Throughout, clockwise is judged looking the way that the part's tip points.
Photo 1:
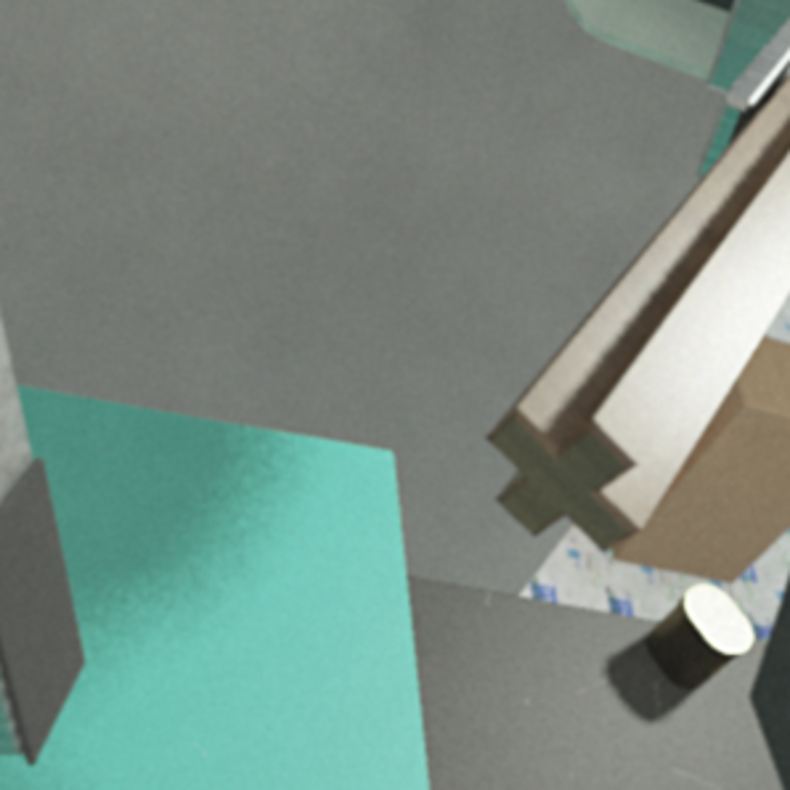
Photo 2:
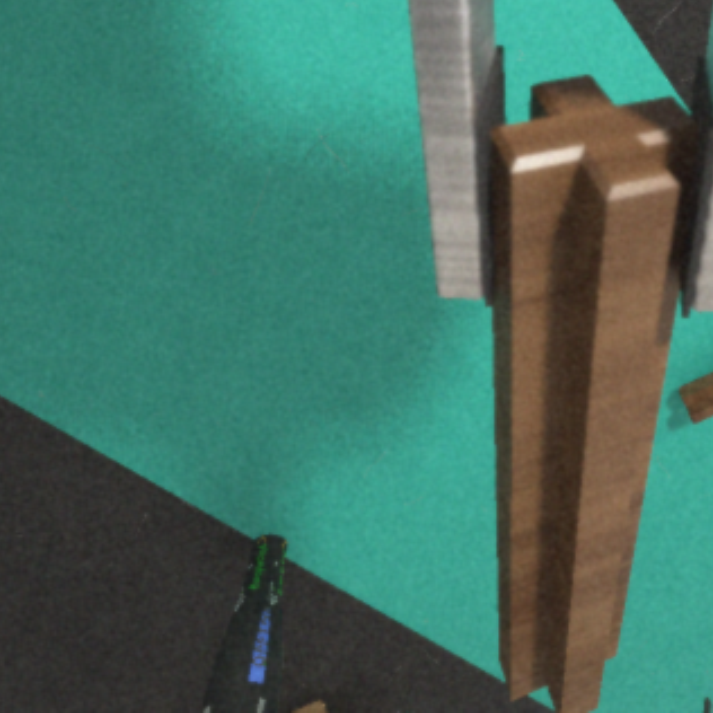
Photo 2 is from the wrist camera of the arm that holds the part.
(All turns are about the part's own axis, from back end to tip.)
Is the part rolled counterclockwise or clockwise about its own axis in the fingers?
Counterclockwise
